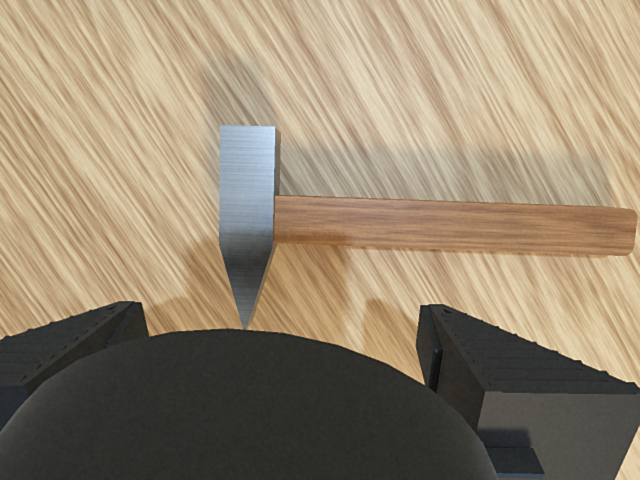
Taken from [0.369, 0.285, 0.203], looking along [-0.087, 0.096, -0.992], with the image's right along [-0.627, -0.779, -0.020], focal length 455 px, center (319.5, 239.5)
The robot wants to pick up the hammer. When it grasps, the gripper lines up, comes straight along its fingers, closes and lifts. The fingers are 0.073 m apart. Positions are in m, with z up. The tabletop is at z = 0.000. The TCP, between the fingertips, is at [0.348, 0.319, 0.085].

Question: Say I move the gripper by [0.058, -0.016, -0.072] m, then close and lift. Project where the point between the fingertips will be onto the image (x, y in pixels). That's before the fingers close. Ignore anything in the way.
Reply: [241, 140]

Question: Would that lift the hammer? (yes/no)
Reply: yes
